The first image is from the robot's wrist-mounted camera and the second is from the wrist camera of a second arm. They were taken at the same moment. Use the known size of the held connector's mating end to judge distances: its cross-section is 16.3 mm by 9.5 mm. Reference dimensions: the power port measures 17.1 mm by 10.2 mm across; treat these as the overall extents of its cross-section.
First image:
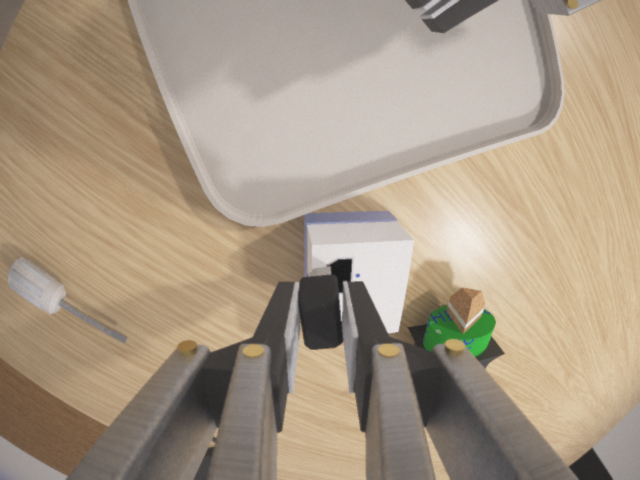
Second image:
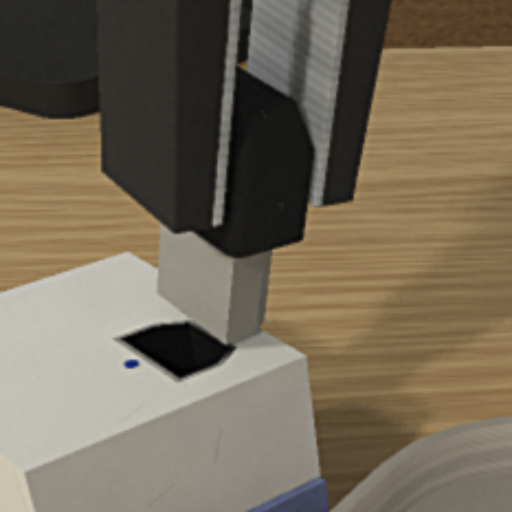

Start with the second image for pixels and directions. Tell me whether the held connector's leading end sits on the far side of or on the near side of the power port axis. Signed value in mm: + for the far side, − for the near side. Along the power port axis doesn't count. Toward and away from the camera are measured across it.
6.3
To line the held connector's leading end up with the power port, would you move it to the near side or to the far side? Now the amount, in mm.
Near side, 6.3 mm
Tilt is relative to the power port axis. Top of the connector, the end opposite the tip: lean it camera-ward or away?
Away
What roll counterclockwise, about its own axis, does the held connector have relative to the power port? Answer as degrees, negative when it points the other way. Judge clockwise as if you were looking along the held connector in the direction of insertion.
6
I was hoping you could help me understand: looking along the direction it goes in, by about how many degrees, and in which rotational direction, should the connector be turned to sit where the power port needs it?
6° clockwise
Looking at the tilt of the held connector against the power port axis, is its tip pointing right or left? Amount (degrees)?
Left, 12°
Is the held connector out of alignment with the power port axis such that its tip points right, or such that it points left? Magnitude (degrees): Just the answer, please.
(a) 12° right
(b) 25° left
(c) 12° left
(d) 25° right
c
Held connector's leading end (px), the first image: (320, 285)
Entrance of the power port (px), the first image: (339, 276)
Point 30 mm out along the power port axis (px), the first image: (355, 321)
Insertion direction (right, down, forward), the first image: [-0.13, -0.42, 0.90]
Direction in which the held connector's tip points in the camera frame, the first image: [0.00, -0.25, 0.97]
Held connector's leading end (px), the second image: (215, 311)
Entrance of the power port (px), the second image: (179, 346)
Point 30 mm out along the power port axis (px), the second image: (144, 151)
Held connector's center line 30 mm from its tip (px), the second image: (232, 128)
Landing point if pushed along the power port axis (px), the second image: (217, 322)
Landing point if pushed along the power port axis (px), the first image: (320, 283)
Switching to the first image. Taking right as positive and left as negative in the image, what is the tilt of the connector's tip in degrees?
4°
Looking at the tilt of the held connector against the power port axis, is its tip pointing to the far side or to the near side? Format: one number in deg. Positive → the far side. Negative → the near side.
13
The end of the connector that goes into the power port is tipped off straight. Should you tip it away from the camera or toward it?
toward
